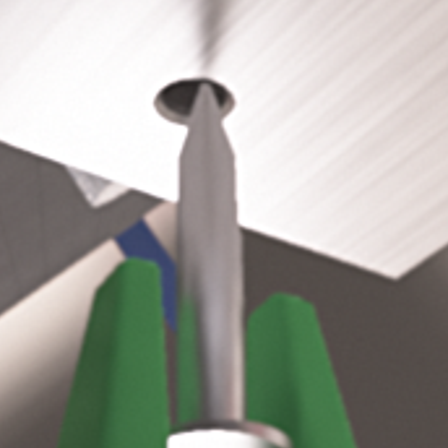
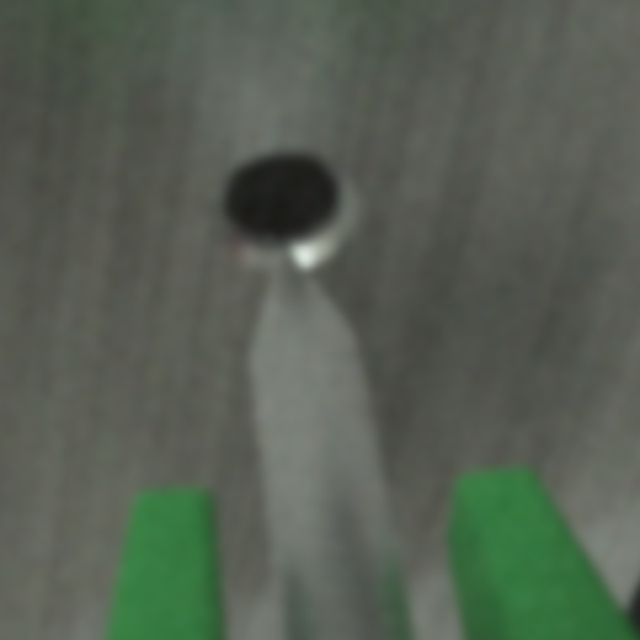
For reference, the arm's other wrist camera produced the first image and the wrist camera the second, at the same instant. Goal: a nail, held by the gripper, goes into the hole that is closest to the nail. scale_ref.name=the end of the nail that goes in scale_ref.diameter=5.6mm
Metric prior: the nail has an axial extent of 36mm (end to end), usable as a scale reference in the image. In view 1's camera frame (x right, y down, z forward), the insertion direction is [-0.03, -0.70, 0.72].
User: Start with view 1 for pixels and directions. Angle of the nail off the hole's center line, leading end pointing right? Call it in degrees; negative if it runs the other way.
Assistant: 0

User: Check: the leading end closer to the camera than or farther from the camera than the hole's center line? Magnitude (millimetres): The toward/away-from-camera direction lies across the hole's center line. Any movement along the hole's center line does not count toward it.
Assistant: 2.9 mm closer

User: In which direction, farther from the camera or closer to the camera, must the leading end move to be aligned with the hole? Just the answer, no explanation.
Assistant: farther

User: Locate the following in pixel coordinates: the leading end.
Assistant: [205, 85]

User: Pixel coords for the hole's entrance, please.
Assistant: [194, 103]

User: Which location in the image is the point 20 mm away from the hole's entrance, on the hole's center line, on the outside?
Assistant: [196, 288]

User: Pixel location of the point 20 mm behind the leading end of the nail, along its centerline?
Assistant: [208, 273]

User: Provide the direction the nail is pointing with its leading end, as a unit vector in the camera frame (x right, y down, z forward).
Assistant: [-0.03, -0.70, 0.72]

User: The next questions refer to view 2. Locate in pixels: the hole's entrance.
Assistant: [284, 212]

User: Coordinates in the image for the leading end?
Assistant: [288, 256]

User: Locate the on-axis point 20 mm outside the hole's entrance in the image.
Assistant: [325, 463]

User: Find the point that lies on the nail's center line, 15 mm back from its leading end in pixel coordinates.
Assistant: [317, 437]

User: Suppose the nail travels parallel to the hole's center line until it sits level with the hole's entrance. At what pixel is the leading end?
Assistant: [288, 255]

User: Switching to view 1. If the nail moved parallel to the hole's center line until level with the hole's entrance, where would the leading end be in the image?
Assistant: [205, 84]
